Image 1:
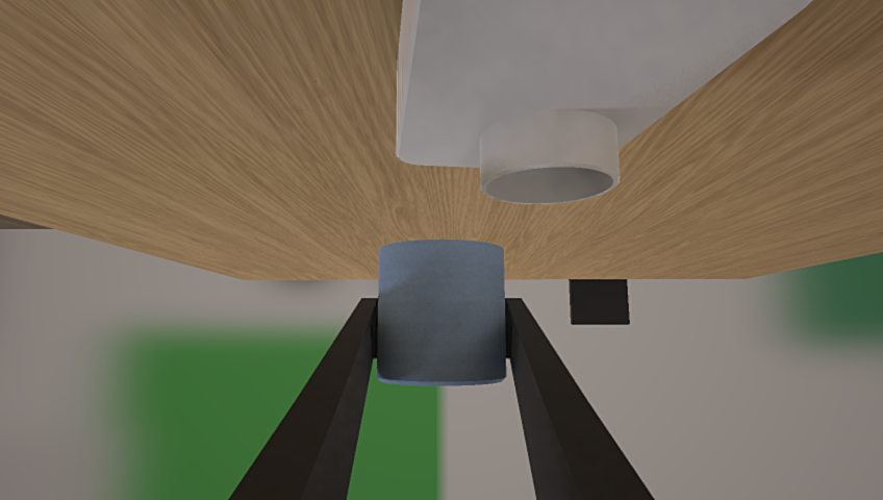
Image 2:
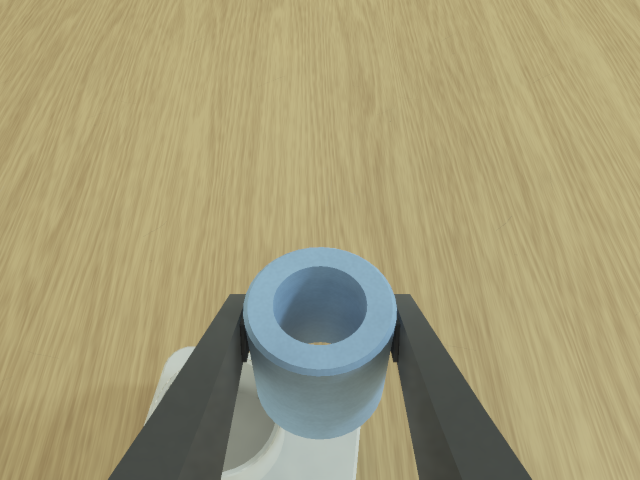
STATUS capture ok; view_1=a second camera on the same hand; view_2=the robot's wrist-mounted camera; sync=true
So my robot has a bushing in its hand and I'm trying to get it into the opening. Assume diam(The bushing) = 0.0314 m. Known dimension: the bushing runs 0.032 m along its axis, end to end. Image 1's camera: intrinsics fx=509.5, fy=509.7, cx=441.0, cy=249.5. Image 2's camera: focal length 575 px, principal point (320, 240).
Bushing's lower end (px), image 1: (441, 250)
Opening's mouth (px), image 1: (548, 187)
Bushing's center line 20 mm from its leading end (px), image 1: (441, 330)
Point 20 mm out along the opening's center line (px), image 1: (551, 265)
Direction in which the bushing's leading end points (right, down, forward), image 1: [0.00, -0.99, 0.17]
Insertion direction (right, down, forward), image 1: [0.00, -0.99, 0.17]
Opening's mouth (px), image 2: (217, 412)
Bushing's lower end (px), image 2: (319, 376)
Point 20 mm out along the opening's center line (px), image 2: (205, 376)
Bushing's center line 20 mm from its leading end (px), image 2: (319, 333)
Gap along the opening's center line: 16.1 mm
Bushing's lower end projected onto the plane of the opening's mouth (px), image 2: (319, 404)
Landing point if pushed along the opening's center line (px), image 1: (441, 189)
